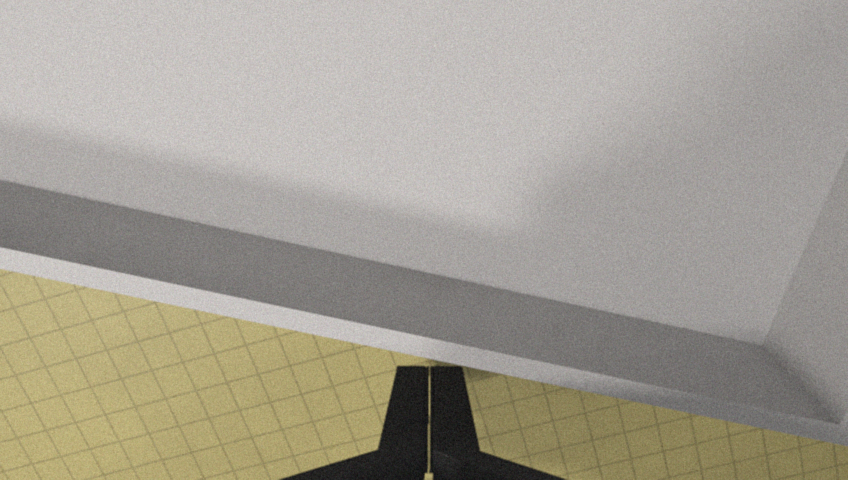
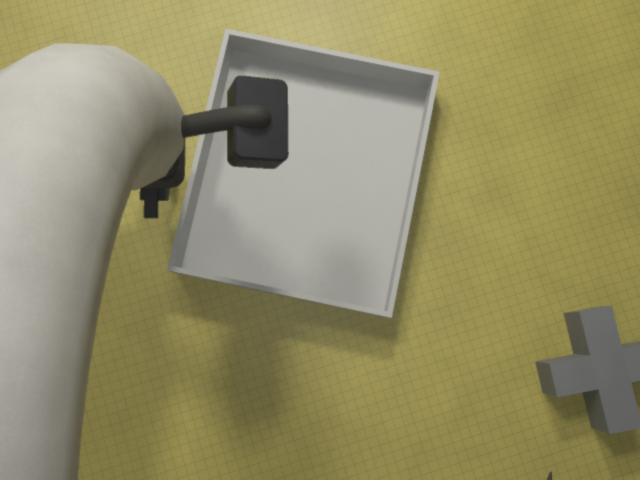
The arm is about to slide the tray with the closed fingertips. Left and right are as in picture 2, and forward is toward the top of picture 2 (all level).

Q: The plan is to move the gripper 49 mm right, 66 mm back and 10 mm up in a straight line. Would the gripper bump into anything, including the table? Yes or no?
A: Yes
